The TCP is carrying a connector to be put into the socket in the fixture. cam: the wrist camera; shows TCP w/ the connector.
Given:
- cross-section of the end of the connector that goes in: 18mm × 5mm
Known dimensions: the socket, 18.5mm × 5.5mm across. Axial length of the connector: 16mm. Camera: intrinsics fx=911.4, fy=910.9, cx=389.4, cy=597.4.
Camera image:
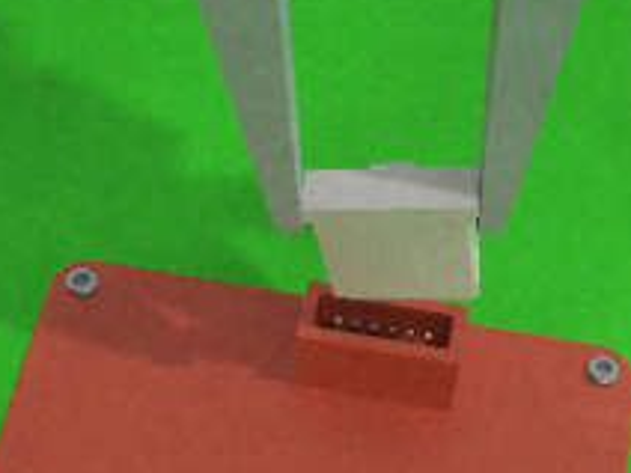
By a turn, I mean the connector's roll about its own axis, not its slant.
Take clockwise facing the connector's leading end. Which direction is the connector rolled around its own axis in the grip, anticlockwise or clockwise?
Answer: Anticlockwise
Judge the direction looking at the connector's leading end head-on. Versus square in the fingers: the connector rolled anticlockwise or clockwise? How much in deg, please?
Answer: Anticlockwise, 7°
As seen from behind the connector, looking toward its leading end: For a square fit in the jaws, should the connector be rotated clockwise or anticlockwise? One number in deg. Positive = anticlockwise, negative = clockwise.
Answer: 7
